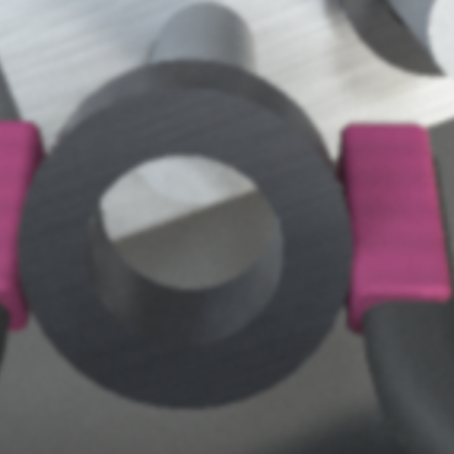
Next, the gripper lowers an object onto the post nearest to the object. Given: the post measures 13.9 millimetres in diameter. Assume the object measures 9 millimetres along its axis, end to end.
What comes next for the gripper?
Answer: It's lined up and straight, so guide it straight on.
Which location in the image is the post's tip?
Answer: [195, 138]
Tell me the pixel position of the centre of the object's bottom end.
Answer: [189, 204]
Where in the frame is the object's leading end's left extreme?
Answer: [40, 187]
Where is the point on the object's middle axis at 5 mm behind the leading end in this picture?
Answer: [187, 228]
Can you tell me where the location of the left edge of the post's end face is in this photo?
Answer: [129, 130]
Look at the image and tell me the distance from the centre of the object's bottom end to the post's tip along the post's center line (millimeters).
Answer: 17.5 mm
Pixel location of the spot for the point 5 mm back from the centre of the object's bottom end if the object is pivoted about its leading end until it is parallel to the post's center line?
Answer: [187, 228]
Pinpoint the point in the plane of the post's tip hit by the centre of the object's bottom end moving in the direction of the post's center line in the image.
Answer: [197, 140]
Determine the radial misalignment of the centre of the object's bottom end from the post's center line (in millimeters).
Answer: 0.2 mm
